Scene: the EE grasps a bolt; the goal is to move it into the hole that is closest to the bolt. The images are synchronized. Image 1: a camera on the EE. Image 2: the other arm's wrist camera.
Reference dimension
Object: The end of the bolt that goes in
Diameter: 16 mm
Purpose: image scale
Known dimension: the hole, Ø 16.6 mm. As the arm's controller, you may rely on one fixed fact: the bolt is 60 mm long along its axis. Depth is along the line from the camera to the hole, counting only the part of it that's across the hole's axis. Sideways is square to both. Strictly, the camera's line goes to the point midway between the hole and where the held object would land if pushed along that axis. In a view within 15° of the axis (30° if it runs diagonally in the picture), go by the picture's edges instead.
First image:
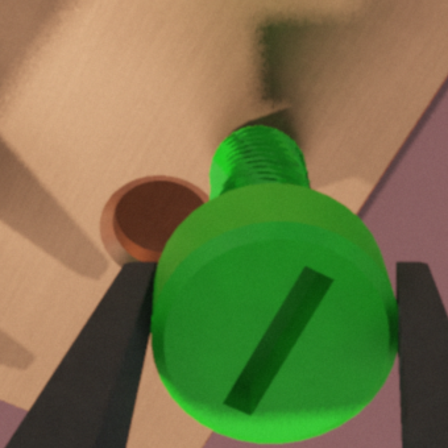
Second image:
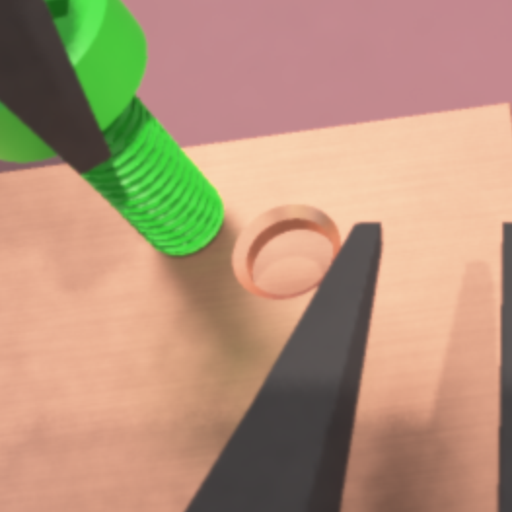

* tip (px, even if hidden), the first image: (257, 169)
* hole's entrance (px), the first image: (161, 229)
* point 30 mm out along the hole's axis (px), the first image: (148, 329)
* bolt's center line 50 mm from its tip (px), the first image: (273, 305)
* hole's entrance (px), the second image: (286, 250)
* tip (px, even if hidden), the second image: (187, 220)
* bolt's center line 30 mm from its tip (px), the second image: (107, 134)
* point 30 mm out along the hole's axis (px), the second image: (240, 160)
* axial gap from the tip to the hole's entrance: 0.0022 m
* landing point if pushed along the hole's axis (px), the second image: (190, 226)
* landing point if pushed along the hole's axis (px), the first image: (257, 163)

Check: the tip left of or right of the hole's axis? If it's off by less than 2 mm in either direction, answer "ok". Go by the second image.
left

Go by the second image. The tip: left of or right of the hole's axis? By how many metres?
left, 0.0131 m

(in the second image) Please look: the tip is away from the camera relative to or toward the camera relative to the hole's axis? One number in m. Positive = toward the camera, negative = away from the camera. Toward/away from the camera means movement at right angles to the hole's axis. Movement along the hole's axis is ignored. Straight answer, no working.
-0.0157

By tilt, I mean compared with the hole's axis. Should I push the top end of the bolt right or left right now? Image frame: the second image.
Right

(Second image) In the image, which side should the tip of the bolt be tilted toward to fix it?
Left
